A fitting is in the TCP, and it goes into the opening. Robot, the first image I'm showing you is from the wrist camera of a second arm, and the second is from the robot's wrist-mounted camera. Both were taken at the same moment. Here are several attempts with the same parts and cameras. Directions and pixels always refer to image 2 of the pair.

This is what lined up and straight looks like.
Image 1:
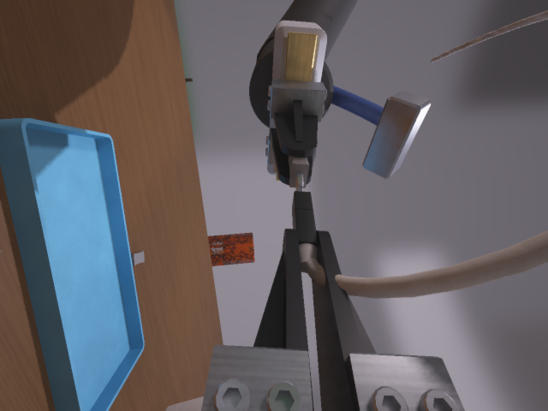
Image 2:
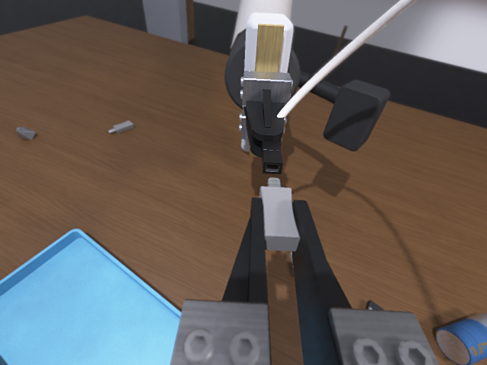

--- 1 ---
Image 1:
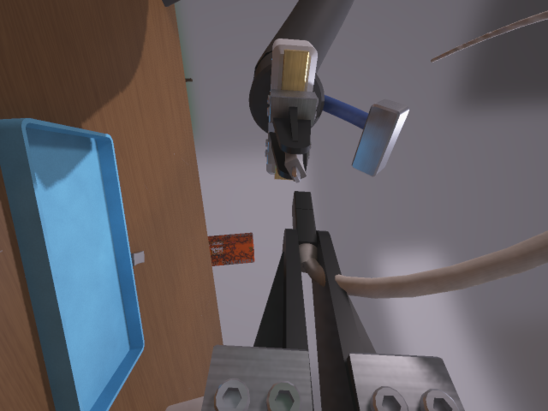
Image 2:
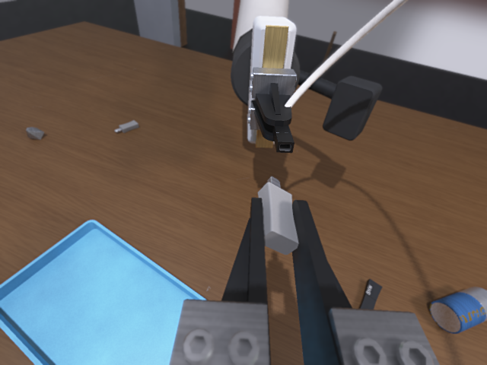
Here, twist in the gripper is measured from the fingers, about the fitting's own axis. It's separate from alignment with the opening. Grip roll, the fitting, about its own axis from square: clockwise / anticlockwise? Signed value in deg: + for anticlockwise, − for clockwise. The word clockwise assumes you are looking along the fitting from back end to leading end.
-31
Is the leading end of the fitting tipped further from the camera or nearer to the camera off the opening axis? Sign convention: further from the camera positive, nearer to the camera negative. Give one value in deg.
-1
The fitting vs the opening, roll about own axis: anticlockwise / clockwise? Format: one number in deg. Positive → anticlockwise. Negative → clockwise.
-31
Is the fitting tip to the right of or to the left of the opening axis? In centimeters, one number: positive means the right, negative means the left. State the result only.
-0.84
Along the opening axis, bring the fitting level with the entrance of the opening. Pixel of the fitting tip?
(268, 145)
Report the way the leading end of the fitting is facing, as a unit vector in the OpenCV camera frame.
[0.04, -0.64, 0.77]

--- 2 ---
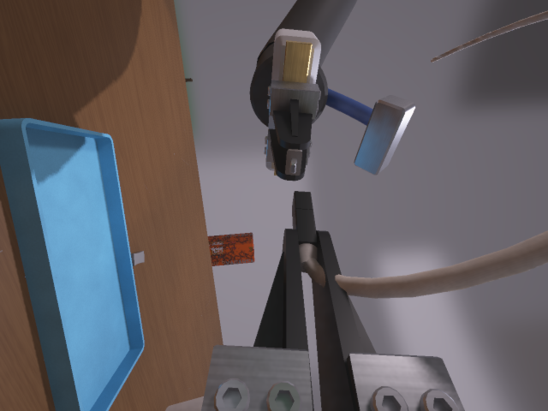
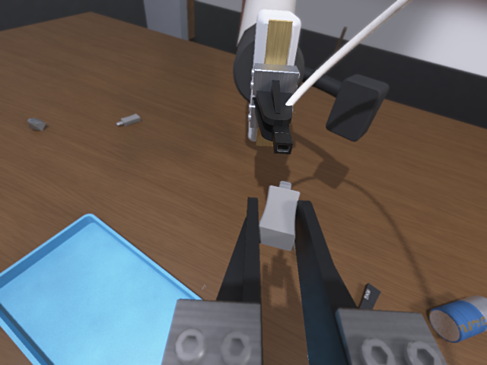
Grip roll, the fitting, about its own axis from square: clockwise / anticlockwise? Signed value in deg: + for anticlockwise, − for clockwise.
-3
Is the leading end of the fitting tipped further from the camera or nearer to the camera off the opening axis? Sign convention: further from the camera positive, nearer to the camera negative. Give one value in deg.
9
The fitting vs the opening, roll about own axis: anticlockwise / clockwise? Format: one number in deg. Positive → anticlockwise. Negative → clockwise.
-1
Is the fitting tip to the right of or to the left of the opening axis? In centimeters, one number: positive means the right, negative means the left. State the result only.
-0.14
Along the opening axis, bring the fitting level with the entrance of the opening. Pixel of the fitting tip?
(281, 152)
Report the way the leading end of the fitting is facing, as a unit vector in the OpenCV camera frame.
[0.26, -0.54, 0.80]

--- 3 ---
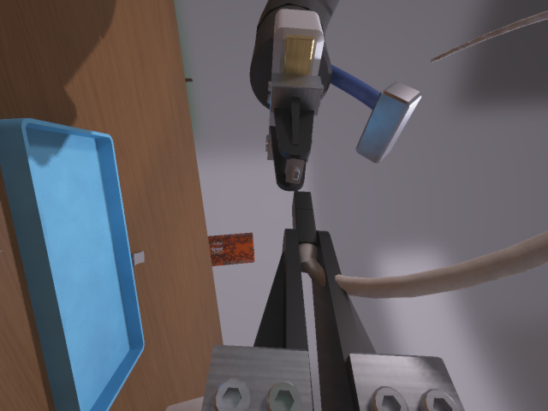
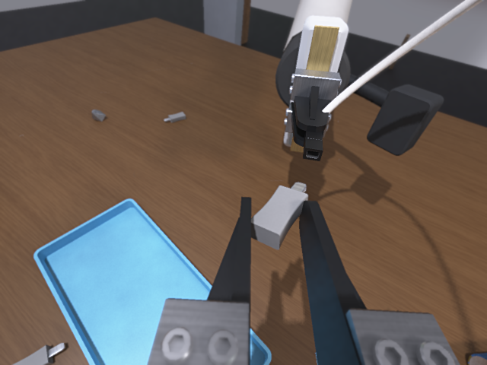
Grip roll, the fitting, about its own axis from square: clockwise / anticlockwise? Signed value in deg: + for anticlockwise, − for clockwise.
7
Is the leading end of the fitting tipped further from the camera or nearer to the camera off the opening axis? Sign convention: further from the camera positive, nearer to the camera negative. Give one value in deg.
5
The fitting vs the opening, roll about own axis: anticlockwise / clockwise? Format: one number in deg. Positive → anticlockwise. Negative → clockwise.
7
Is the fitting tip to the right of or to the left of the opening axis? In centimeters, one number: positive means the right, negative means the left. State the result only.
-0.43
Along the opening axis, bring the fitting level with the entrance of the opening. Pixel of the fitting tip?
(303, 153)
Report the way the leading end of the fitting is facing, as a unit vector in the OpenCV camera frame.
[0.56, -0.50, 0.66]
